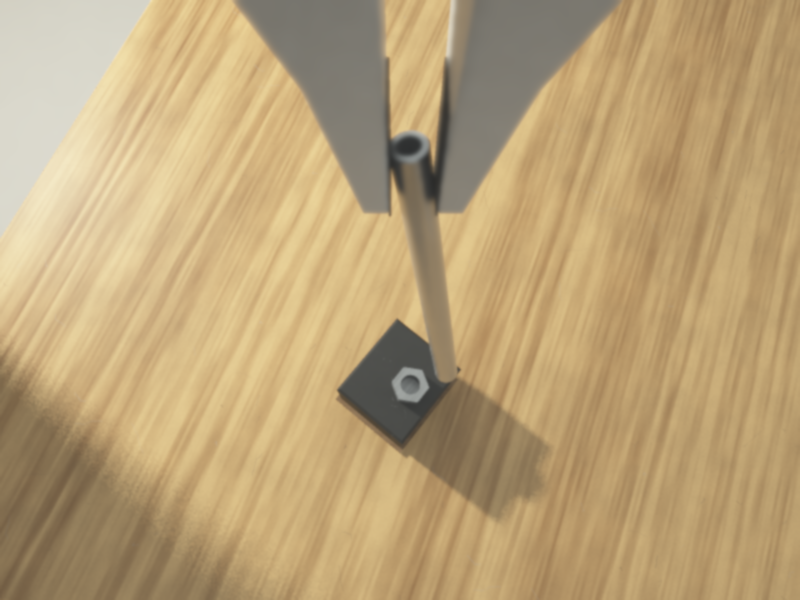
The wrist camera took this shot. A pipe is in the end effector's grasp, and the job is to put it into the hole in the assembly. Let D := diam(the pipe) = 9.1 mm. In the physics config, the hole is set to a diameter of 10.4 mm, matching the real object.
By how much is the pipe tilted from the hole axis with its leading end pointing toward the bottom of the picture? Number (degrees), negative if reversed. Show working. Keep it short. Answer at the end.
Leading end at [446, 371]
50 mm back along its center line: [437, 319]
If it were straight, that would be at [463, 348]
The difference has a component of 29.2 px toward the top of the picture
At about 2.91 px/mm, that's 29.2 / 2.91 = 10.0 mm
Its top leans asin(10.0 / 50) = 12° that way, so its leading end points toward the bottom of the picture
So: 12
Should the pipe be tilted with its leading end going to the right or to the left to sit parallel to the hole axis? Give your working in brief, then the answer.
Leading end at [446, 371]
50 mm back along its center line: [437, 319]
If it were straight, that would be at [463, 348]
The difference has a component of 24.1 px to the left
At about 2.97 px/mm, that's 24.1 / 2.97 = 8.1 mm
Its top leans asin(8.1 / 50) = 9° that way, so its leading end points to the right
So: Left
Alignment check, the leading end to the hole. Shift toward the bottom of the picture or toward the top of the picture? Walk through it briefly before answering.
Leading end at [446, 371], hole at [410, 384]
Gap along the axis ≈ 66.4 mm
Pushed straight in, it lands at [432, 392]
Its miss has a component of 7.4 px toward the bottom of the picture
Scale that way ≈ 1.92 px/mm
Offset = 7.4 / 1.92 = 3.9 mm
So: Up
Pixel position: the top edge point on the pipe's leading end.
[446, 361]
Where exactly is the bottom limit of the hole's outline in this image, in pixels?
[410, 394]
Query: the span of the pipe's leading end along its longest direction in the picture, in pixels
22 px
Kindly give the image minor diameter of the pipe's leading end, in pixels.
21 px
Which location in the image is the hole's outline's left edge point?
[400, 384]
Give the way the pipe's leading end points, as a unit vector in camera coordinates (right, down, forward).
[0.13, 0.46, 0.88]
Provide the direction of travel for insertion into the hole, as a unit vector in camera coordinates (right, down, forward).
[-0.04, 0.28, 0.96]
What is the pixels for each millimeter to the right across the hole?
1.9
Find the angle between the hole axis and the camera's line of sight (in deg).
8°
